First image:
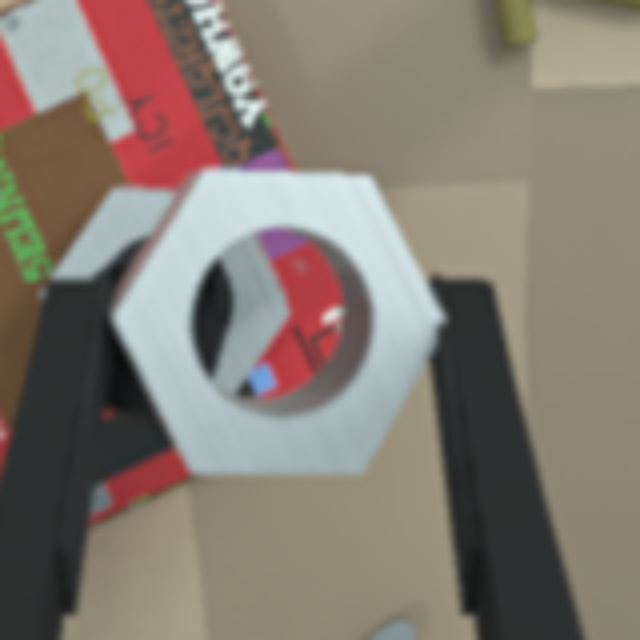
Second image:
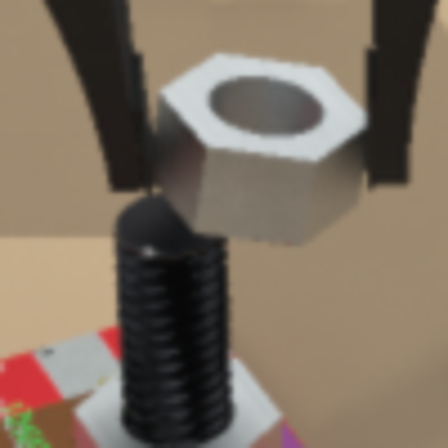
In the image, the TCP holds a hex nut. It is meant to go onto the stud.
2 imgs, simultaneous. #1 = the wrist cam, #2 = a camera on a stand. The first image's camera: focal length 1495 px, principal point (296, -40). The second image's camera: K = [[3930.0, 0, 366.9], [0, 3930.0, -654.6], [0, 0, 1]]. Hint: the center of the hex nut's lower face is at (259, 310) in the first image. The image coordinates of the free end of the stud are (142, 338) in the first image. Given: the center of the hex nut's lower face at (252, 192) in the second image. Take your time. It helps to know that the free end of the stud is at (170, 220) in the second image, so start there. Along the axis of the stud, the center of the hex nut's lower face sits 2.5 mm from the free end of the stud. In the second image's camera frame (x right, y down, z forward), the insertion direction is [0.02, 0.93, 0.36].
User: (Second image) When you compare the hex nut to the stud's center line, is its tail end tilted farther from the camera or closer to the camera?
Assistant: Farther
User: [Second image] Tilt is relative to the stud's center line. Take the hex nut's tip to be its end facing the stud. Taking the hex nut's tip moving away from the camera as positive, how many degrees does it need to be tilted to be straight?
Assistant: 2.2°
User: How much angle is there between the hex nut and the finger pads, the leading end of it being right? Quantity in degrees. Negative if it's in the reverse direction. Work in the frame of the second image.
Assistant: -9.3
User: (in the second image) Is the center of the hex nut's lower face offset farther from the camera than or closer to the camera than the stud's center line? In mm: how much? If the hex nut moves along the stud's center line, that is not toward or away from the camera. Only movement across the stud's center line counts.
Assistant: Farther, 2.4 mm
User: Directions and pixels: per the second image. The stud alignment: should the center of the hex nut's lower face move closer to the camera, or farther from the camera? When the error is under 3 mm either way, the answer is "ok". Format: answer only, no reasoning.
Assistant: ok
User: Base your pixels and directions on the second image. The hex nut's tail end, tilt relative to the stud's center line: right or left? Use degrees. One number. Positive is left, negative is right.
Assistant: -9.4
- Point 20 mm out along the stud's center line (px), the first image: (121, 369)
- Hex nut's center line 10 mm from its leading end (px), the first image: (276, 318)
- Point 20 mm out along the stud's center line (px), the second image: (165, 95)
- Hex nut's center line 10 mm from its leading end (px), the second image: (262, 129)
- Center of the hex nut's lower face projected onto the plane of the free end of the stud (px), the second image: (252, 207)
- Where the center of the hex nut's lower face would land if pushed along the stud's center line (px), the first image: (259, 308)
